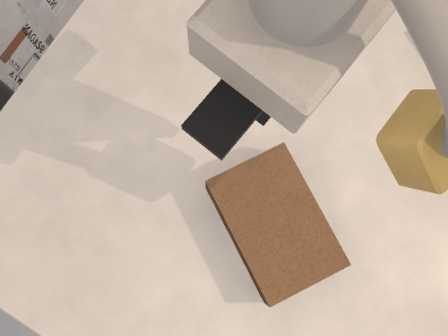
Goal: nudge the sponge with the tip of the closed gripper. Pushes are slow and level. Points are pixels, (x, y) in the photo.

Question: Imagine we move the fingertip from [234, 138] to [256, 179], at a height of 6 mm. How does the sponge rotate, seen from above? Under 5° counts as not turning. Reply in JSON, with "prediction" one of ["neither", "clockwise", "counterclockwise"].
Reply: {"prediction": "neither"}
